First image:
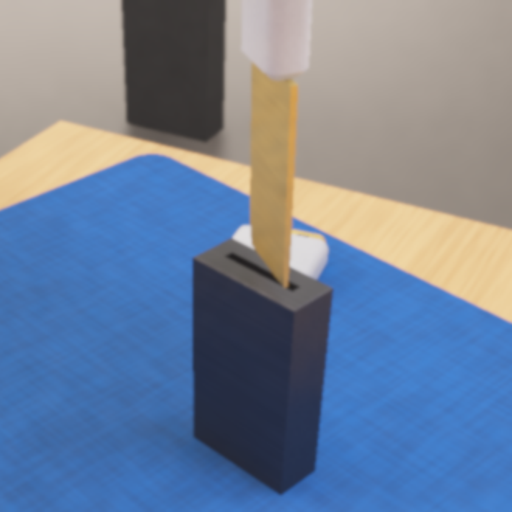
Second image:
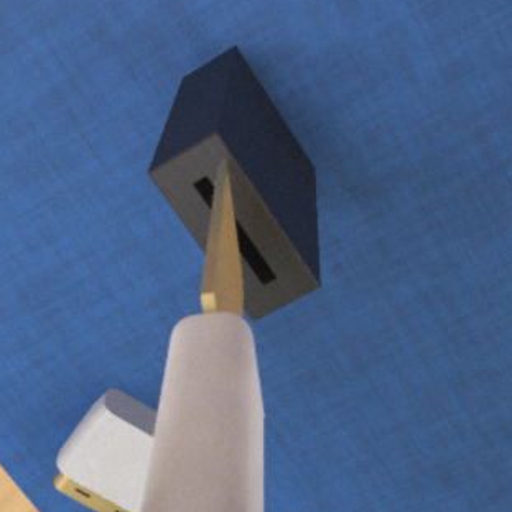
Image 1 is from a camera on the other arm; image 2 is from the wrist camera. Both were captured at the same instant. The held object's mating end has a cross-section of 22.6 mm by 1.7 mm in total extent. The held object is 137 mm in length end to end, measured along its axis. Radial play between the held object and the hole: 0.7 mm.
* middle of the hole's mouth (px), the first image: (261, 271)
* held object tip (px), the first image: (268, 265)
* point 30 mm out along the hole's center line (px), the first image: (266, 164)
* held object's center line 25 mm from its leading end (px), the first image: (271, 174)
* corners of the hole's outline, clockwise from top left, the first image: (224, 256), (232, 252), (300, 287), (292, 291)
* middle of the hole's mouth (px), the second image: (235, 231)
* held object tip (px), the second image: (231, 217)
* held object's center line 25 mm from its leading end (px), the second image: (226, 280)
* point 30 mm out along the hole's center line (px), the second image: (225, 310)
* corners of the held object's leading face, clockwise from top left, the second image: (221, 159), (226, 159), (241, 272), (237, 273)
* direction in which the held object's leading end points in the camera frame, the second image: [0.05, -0.42, 0.91]
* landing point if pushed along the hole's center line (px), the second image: (233, 207)
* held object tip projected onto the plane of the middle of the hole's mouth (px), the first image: (267, 281)
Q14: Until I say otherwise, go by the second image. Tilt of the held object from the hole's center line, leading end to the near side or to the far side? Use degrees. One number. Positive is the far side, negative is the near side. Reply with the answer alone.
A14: +1
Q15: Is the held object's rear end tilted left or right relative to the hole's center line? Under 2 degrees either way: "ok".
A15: ok
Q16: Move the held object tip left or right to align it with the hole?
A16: right
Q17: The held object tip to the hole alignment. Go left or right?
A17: right
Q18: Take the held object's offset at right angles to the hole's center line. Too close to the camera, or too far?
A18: Too close.
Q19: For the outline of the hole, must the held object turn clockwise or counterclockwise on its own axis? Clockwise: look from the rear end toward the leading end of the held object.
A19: counterclockwise
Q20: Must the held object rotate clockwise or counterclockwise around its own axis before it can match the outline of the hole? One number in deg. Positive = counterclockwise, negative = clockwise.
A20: +25
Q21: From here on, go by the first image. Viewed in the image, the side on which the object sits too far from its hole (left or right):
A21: Right
